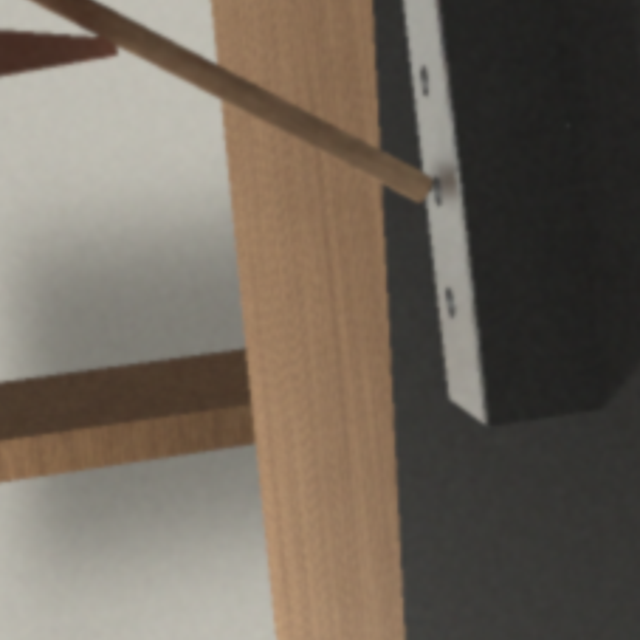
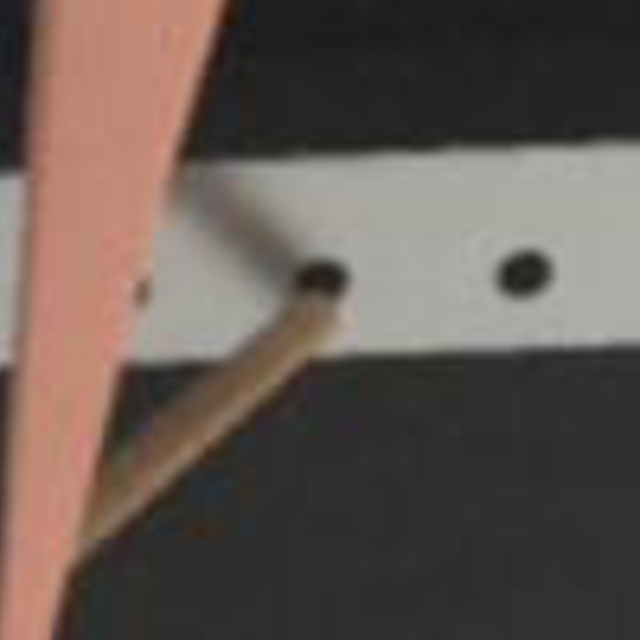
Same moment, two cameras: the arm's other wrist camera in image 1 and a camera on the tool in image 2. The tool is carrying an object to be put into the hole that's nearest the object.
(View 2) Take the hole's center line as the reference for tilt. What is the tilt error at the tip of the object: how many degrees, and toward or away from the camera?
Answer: 14° away from the camera
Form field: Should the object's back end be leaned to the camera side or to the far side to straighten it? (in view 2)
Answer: The back end should be leaned 14° to the far side.
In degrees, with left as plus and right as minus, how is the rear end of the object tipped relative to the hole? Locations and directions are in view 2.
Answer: +30°
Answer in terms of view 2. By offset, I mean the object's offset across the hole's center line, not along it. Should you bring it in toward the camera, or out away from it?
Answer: In toward the camera
